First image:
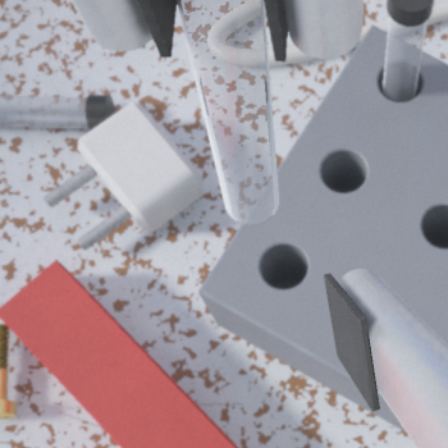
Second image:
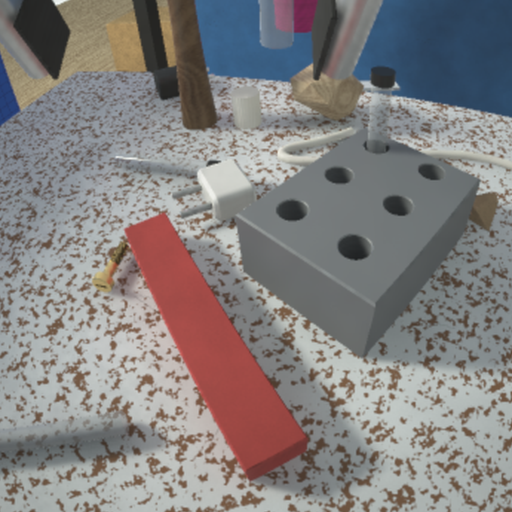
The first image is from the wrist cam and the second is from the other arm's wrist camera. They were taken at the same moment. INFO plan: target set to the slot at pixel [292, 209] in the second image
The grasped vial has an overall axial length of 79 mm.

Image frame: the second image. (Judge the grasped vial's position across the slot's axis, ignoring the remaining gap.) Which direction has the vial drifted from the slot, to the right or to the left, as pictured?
It has drifted to the left.
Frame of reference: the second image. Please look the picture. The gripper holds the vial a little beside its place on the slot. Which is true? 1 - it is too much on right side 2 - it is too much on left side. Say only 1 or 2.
2
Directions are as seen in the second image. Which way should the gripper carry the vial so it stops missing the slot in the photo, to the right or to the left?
It should carry it to the right.
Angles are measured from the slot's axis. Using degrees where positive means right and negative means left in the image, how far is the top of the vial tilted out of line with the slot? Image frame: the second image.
2.7°
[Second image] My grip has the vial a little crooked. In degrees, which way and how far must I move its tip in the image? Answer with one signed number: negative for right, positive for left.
-2.7°
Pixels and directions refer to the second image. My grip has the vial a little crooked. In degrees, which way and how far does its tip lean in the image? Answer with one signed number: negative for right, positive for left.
2.7°
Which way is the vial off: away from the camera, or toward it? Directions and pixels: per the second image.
toward
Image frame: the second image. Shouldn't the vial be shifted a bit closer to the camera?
No
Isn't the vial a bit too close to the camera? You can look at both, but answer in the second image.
Yes
